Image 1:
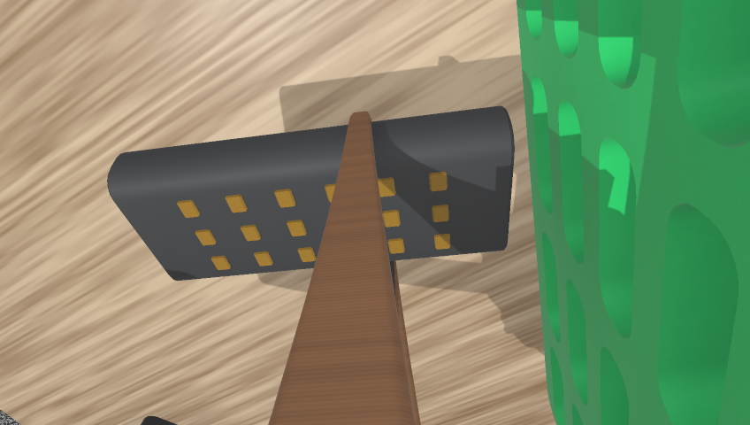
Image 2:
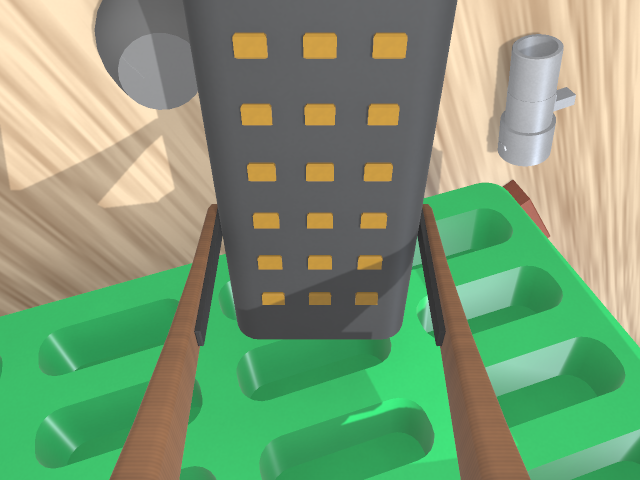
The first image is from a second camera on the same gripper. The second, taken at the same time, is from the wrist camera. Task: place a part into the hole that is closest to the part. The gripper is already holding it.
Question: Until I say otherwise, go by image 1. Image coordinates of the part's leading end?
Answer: (505, 183)
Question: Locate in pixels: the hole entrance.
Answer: (571, 185)
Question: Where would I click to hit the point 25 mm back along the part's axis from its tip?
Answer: (406, 194)
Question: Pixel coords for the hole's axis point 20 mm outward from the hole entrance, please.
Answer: (489, 200)
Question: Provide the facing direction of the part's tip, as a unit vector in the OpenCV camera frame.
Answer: [0.99, -0.10, -0.10]
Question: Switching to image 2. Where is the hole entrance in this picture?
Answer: (314, 356)
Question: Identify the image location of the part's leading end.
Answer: (319, 316)
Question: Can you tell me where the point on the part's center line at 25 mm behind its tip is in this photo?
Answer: (319, 248)
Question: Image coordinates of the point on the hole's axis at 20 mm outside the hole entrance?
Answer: (307, 313)
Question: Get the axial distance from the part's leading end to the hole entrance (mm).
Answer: 15.7
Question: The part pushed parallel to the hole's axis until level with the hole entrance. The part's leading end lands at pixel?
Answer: (324, 349)
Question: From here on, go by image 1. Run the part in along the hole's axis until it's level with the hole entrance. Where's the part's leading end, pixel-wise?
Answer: (569, 172)
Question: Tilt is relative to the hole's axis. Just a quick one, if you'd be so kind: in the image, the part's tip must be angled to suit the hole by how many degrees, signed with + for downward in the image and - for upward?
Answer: -4.1°
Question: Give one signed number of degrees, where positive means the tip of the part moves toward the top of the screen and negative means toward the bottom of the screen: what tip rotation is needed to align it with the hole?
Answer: 4.1
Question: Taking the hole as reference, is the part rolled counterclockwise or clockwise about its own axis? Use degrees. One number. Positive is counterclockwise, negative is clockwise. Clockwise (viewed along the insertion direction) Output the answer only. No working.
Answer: -17.4
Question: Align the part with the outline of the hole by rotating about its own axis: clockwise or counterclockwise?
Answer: Counterclockwise
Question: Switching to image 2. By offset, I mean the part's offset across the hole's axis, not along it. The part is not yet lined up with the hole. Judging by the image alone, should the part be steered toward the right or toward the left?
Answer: Toward the left
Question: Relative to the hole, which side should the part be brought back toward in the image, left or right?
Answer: Left
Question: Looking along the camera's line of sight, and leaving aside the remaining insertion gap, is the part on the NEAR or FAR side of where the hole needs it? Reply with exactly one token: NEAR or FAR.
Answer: FAR
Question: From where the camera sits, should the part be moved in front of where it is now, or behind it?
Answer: in front
